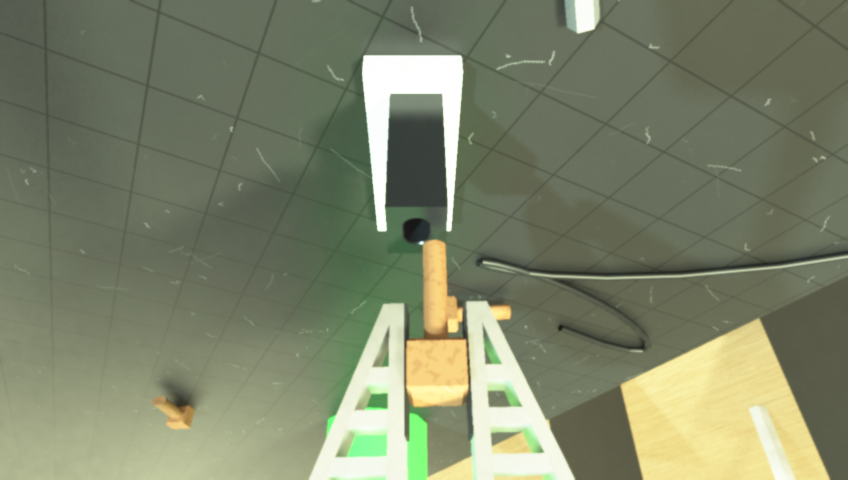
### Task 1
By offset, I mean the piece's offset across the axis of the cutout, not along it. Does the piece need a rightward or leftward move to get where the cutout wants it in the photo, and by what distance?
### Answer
Leftward, 4.3 mm

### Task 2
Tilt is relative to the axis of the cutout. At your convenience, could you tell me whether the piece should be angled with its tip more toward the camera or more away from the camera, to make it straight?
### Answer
Away

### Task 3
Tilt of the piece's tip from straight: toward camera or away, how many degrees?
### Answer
Toward, 5.5°
